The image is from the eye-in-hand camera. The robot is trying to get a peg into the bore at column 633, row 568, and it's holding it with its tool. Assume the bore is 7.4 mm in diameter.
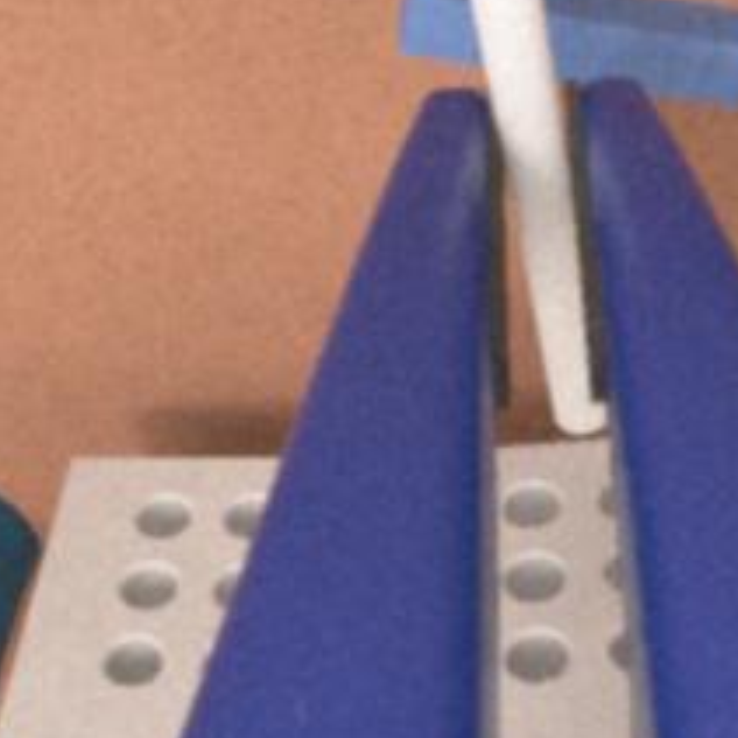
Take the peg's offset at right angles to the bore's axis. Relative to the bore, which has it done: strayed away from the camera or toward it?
away
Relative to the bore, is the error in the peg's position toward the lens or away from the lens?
Away from the lens
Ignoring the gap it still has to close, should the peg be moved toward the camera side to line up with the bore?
Yes
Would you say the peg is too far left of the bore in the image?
Yes
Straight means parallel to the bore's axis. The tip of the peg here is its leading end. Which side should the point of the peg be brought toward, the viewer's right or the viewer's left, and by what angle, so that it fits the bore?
The viewer's left, 4°
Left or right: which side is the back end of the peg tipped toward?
Left
